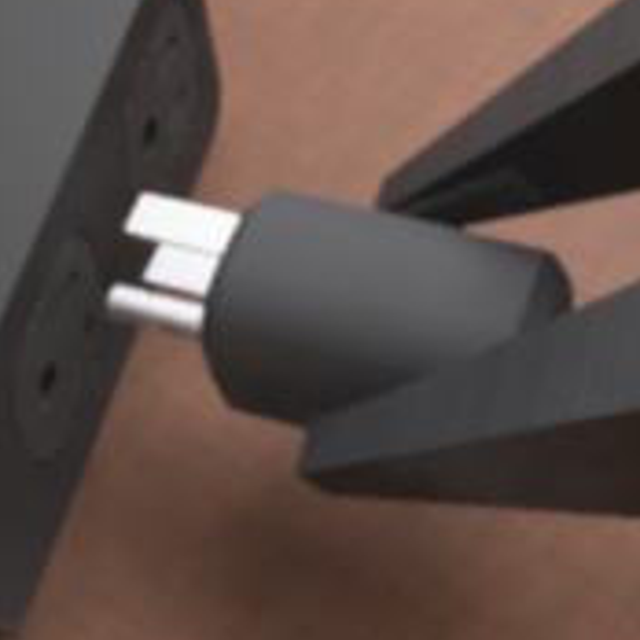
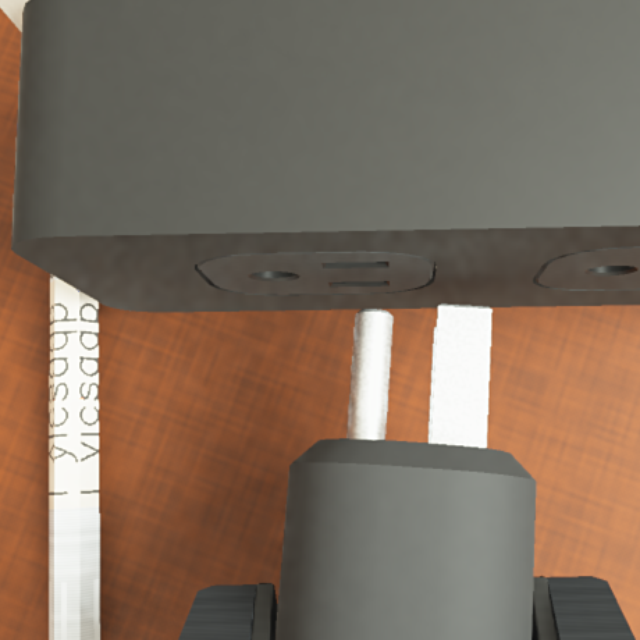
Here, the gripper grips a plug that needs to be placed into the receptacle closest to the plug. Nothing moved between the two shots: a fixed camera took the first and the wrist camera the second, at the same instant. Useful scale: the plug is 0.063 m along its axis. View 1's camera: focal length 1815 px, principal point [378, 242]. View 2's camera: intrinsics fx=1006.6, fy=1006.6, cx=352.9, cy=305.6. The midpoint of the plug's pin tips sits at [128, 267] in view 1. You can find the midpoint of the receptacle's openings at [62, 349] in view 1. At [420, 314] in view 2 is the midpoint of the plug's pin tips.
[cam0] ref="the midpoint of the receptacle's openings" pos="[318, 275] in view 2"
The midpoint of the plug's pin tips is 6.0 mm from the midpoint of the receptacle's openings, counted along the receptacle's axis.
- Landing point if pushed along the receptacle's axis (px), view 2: [419, 268]
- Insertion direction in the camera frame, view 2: [-0.01, -0.99, 0.17]

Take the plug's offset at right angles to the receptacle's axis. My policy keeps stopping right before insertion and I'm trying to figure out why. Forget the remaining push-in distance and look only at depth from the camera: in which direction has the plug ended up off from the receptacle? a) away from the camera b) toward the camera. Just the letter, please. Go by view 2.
b

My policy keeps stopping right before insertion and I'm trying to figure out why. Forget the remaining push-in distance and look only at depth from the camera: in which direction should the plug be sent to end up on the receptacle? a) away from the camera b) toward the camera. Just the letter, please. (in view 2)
a

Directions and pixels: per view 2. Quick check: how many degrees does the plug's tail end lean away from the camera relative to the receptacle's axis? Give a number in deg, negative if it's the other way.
-3
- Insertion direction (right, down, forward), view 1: [-0.96, -0.19, 0.18]
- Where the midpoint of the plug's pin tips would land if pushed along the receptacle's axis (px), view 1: [89, 259]

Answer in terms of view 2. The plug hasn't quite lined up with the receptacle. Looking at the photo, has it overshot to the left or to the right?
It has overshot to the right.

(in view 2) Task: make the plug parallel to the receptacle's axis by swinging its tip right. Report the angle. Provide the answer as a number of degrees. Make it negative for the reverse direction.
-4

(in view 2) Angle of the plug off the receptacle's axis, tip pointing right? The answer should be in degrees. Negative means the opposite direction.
4
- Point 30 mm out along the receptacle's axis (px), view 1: [263, 393]
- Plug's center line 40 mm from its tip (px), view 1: [390, 333]
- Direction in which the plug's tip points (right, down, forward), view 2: [0.07, -0.97, 0.22]
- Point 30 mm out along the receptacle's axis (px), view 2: [319, 508]
